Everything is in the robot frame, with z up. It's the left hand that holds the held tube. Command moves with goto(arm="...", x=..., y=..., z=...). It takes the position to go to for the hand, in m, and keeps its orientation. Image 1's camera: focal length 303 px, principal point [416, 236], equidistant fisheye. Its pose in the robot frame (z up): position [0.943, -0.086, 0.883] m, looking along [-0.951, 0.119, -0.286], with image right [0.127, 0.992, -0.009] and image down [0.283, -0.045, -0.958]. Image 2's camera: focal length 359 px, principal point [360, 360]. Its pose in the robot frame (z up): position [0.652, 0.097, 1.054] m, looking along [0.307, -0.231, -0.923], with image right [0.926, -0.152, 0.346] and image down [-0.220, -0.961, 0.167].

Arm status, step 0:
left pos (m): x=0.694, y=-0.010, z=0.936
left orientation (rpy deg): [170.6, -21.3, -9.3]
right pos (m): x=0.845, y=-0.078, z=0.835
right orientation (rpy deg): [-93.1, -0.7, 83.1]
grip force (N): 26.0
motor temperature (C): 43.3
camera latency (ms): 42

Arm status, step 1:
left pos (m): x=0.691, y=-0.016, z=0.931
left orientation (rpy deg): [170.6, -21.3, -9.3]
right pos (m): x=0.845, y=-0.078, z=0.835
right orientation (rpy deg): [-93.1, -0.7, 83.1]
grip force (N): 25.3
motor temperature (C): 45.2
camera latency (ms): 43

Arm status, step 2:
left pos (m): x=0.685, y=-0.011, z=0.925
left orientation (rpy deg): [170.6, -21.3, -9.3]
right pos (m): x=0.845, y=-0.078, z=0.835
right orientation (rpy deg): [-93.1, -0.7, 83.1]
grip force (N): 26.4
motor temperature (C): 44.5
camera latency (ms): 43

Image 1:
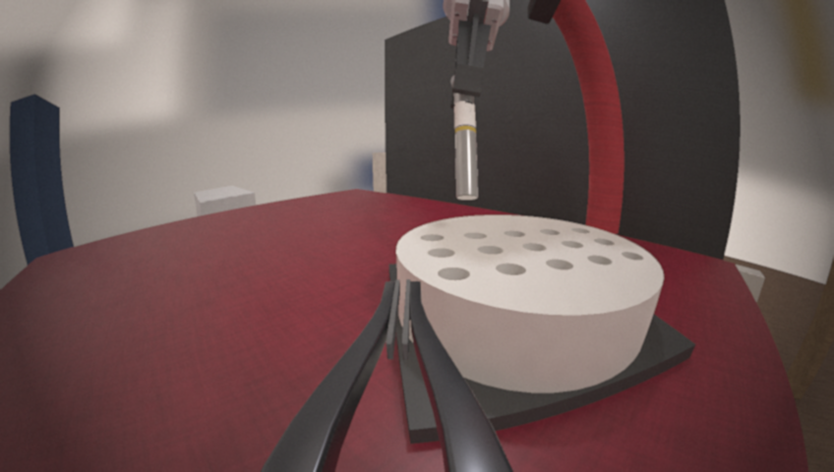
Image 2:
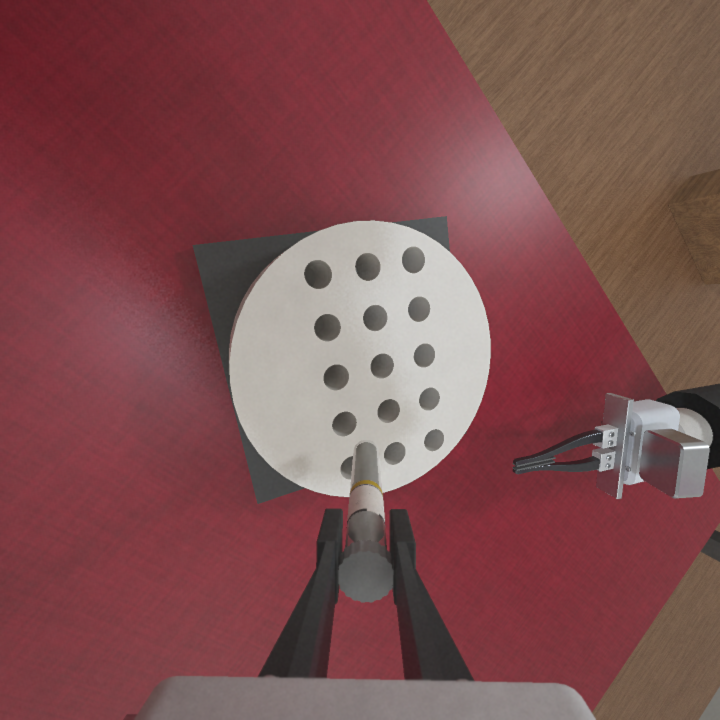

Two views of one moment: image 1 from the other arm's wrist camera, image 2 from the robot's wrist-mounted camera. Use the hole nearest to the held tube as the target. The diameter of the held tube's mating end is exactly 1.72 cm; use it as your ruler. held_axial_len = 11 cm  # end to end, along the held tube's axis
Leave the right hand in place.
goto(arm="right", x=0.845, y=-0.078, z=0.835)

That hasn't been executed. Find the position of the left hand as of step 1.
x=0.691, y=-0.016, z=0.931

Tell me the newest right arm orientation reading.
[-93.1, -0.7, 83.1]

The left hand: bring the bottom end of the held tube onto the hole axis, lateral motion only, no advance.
goto(arm="left", x=0.682, y=-0.002, z=0.925)
